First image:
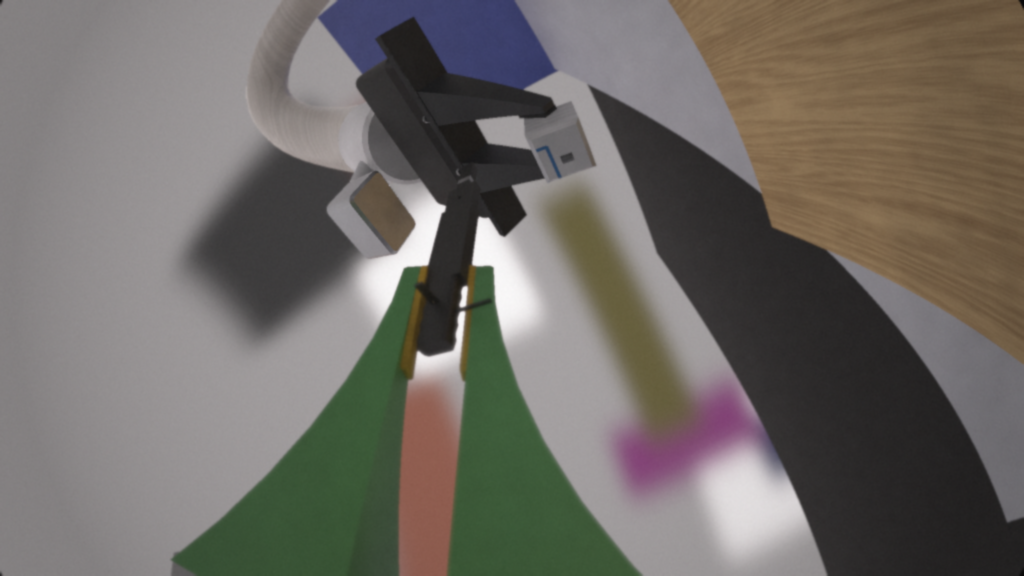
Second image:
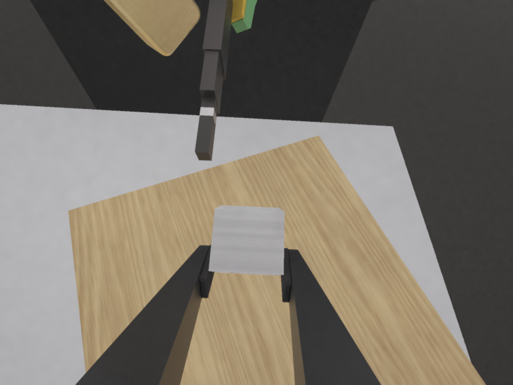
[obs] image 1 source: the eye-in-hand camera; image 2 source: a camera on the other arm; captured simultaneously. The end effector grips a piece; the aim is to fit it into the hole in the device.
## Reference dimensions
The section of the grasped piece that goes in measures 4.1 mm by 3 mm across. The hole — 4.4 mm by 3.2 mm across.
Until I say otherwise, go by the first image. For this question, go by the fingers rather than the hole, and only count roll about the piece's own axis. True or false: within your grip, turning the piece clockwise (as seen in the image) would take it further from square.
False

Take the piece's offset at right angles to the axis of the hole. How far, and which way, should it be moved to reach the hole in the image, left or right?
32.2 mm right

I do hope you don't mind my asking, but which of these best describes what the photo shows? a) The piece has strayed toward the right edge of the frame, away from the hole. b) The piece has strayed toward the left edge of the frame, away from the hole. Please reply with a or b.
b
